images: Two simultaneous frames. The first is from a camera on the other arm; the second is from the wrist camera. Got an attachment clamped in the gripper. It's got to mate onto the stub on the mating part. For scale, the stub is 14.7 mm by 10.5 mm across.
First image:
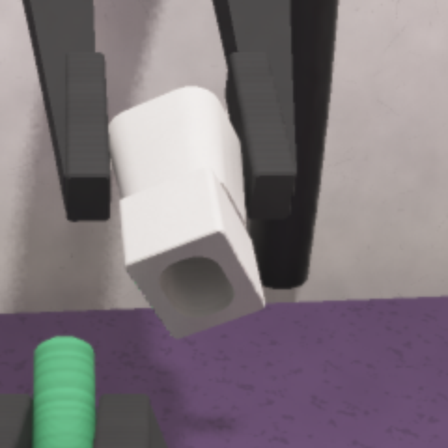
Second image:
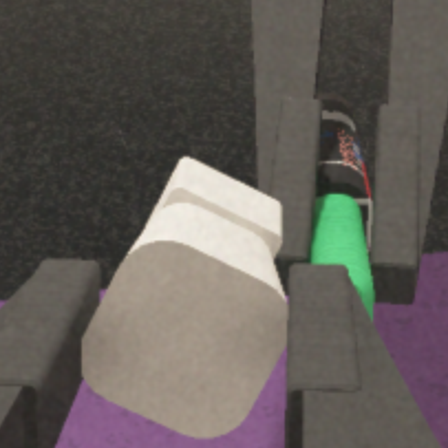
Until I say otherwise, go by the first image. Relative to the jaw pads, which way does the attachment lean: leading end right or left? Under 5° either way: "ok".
ok

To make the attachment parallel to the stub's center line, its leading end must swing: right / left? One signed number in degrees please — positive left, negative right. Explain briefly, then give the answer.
Leading end at (197, 288)
30 mm back along its center line: (179, 175)
If it were straight, that would be at (182, 172)
The difference has a component of 3.4 px left
At about 5.17 px/mm, that's 3.4 / 5.17 = 0.7 mm
Its back end leans asin(0.7 / 30) = 1° that way, so its leading end points right
=> 1

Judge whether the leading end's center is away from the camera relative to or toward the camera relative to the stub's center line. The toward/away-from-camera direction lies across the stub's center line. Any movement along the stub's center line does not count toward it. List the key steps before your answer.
The first image: leading end at (197, 288), stub at (64, 355)
The second image: leading end at (203, 237), stub at (342, 312)
Let g be the gap along the axis, d the offset away from the first image's camera, and s the offset to the right in the first image
s ≈ 23.9 mm
In the first image it looks 11.4 mm out along the axis: 0.78 g - 0.62 d + 0.05 s = 11.4
In the second image it looks -13.8 mm out along the axis: 0.37 g + 0.91 d - 0.16 s = -13.8
Solving: g = 3.3 mm, d = -12.3 mm
=> Toward

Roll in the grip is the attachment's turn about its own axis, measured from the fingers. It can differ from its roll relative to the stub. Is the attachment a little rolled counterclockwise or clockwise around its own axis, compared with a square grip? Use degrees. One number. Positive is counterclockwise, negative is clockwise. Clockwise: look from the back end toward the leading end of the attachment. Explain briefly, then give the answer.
Across its leading end, its midline runs from (149, 305) to (246, 270)
Square in the fingers, that would run from (144, 289) to (249, 286)
So it's rolled about 27° clockwise
=> -27

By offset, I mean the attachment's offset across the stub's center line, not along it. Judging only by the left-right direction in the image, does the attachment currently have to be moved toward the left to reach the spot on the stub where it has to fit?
Yes

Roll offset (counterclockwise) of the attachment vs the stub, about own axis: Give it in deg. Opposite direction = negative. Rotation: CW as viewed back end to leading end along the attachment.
-27
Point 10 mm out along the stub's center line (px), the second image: (344, 336)
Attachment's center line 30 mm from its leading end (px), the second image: (190, 311)
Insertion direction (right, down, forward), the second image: [0.00, -0.21, 0.98]
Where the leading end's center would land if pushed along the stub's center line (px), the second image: (204, 231)
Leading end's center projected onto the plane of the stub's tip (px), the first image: (198, 302)

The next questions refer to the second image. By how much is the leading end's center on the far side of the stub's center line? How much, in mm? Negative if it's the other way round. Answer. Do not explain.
-12.7

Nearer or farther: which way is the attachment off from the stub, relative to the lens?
Nearer

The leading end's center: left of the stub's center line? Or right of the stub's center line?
Left

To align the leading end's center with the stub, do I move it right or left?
Right

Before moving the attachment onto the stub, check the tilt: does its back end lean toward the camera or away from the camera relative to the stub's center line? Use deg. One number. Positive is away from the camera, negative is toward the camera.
1
